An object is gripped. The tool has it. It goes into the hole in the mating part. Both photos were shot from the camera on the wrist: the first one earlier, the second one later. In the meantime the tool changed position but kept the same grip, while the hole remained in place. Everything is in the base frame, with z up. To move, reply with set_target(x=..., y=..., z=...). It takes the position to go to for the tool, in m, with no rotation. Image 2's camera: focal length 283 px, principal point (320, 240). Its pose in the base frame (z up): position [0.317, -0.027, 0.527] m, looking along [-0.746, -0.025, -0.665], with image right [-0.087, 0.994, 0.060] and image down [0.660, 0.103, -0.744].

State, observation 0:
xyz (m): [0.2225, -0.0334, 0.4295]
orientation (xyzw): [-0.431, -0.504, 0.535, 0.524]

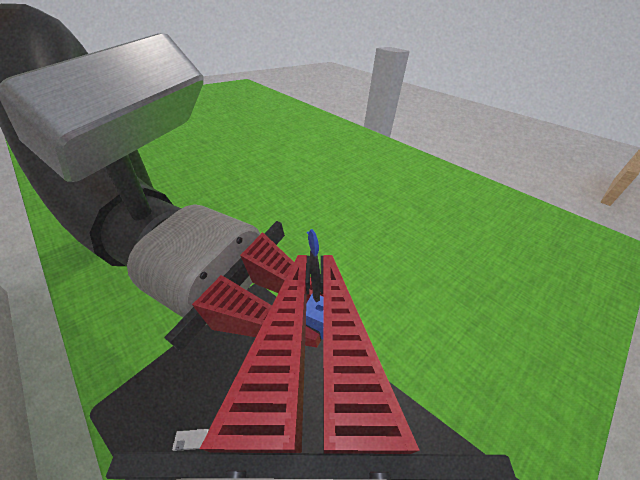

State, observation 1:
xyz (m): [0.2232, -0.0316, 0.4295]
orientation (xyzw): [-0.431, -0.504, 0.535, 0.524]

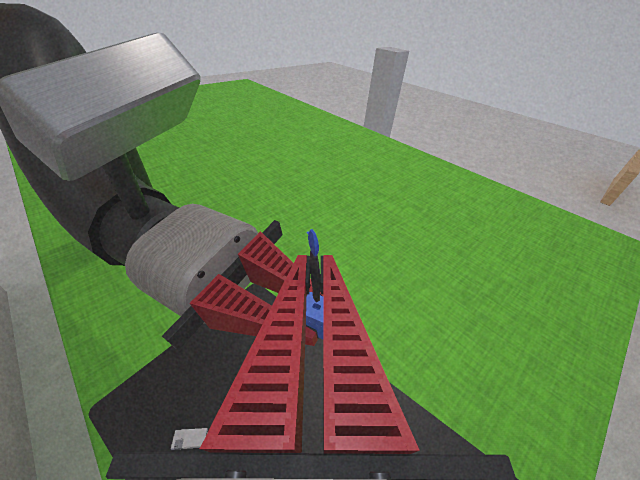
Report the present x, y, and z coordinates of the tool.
[0.2232, -0.0316, 0.4295]

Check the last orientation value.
[-0.431, -0.504, 0.535, 0.524]

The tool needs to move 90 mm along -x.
set_target(x=0.1332, y=-0.0316, z=0.4295)
